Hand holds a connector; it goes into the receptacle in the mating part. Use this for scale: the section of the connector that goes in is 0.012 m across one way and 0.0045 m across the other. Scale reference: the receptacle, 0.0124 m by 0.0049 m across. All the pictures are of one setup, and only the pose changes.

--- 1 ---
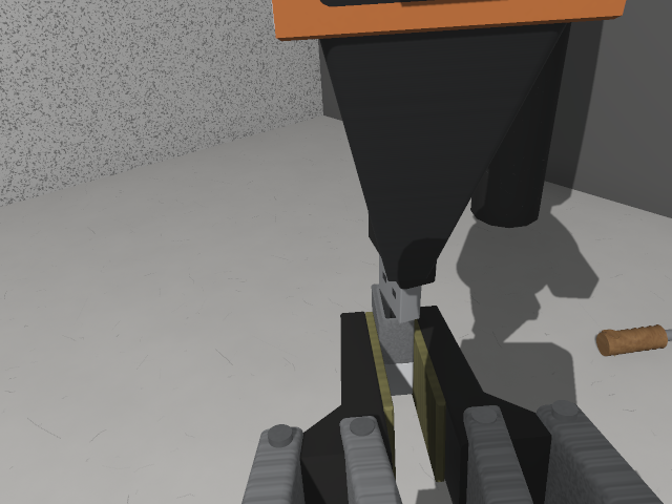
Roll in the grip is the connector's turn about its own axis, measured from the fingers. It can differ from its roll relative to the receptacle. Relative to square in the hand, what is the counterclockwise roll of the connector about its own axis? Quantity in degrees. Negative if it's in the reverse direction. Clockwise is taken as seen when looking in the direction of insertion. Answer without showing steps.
14
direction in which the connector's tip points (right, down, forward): [0.04, 0.78, 0.62]

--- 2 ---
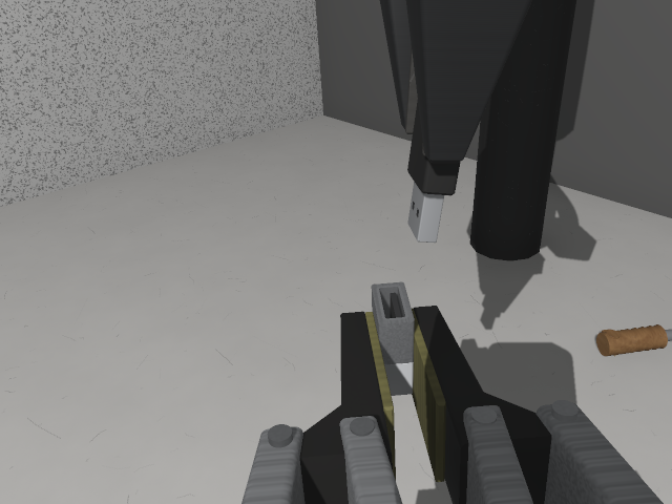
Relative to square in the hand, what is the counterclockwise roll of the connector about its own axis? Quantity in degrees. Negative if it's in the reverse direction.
0
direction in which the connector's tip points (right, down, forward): [-0.09, 0.92, 0.38]
